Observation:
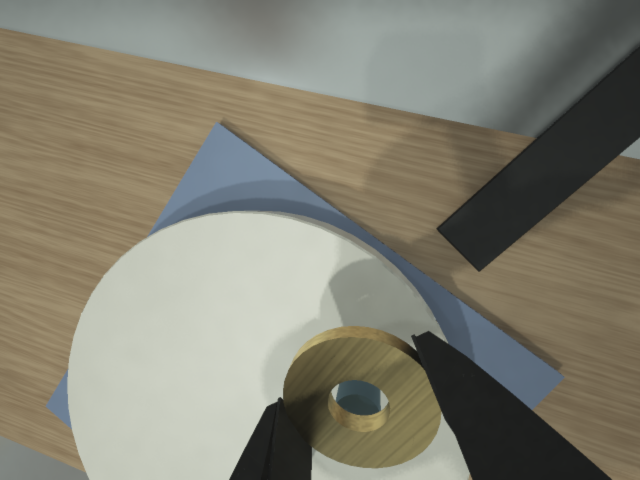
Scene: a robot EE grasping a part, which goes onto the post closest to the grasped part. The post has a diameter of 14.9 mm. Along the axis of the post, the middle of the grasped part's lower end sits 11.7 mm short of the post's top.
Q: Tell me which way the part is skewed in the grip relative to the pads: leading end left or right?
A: right
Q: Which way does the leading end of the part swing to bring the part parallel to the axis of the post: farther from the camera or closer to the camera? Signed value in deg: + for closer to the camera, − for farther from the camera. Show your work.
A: If it were straight, the part would be seen about 31° from end-on
It's seen about 41° from end-on
Its rear end leans 41 - 31 = 10° farther from the camera, so its leading end points closer to the camera
Final answer: -10
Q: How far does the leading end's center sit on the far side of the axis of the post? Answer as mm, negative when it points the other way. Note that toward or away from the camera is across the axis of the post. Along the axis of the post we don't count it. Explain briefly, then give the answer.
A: Leading end at (359, 391), post at (356, 417)
Gap along the axis ≈ 11.7 mm
Pushed straight on, it lands at (361, 369)
Its miss has a component of 47.6 px closer to the camera
Scale that way ≈ 3.05 px/mm
Offset = 47.6 / 3.05 = 15.6 mm
Final answer: -15.6
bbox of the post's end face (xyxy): [332, 394, 380, 439]
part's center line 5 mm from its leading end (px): (358, 405)
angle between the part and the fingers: 14°
